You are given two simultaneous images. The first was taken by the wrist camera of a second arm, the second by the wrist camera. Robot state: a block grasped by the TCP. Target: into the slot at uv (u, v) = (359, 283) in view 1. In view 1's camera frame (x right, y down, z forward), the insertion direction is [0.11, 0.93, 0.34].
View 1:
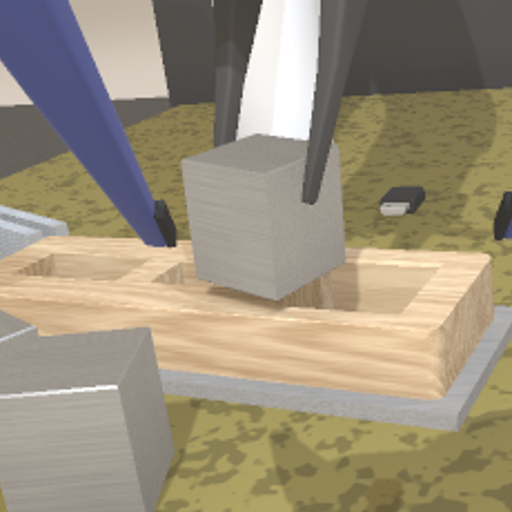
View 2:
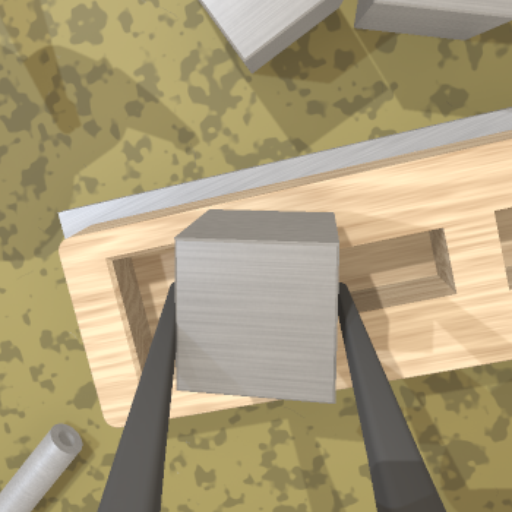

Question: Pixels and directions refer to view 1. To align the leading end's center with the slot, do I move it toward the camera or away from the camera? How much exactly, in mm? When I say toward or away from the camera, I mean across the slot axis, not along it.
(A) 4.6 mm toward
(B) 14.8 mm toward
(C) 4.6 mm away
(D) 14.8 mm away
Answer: A
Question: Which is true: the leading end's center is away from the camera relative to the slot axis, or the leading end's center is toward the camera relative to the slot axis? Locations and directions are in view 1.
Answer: Away
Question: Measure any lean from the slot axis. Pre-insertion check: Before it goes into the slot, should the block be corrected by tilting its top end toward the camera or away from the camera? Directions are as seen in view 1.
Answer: Its top end should be tilted 2.7° away from the camera.
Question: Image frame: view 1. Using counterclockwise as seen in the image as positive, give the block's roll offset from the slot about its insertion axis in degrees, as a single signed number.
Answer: -13.5
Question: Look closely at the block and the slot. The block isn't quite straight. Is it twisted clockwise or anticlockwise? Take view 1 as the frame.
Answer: clockwise
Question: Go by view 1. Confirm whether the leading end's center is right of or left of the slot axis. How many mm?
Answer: Left, 30.0 mm
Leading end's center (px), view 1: [271, 271]
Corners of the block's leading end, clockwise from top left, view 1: [199, 279], [267, 245], [343, 263], [276, 301]
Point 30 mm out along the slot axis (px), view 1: [350, 201]
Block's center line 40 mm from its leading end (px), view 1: [261, 161]
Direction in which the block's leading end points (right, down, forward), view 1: [0.06, 0.92, 0.38]
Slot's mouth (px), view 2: [191, 312]
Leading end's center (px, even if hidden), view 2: [270, 271]
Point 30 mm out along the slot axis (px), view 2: [173, 350]
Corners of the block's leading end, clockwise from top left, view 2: [211, 210], [332, 214], [329, 331], [212, 324]
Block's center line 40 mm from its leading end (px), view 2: [255, 316]
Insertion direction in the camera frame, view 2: [0.11, -0.13, 0.99]
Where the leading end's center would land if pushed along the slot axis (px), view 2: [270, 265]
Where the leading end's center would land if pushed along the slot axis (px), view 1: [274, 289]
